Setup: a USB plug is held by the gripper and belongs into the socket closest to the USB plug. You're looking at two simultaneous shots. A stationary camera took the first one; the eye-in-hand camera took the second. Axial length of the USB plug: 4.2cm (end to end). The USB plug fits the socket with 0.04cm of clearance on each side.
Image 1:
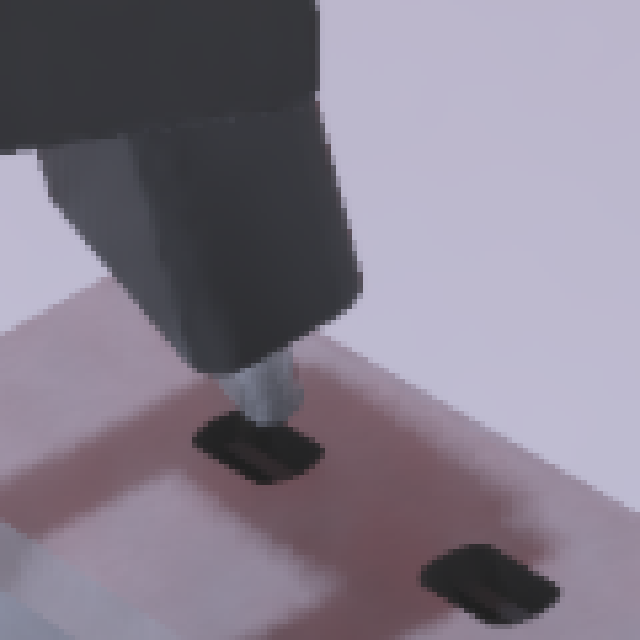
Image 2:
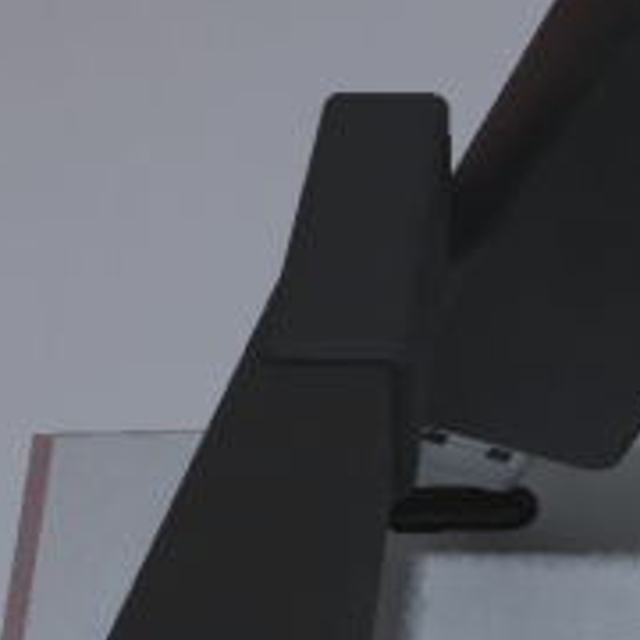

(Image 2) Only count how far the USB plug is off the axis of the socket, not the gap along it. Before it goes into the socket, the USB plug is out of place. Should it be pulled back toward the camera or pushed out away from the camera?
Pulled back

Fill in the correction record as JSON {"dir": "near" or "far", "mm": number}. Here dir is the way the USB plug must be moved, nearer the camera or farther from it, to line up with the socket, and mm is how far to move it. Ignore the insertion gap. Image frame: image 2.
{"dir": "near", "mm": 1}

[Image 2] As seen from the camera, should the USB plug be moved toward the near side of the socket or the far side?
near

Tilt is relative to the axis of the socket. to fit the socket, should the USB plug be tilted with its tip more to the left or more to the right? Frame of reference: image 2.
right

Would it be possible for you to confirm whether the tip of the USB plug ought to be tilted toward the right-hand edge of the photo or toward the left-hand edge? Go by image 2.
It ought to be tilted toward the right-hand edge.

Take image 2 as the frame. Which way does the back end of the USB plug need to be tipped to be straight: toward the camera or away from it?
The back end needs to be tipped away from the camera.

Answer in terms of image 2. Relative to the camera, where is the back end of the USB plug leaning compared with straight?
Toward the camera

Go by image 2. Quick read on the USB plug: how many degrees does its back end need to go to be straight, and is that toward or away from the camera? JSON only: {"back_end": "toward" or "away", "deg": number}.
{"back_end": "away", "deg": 4}
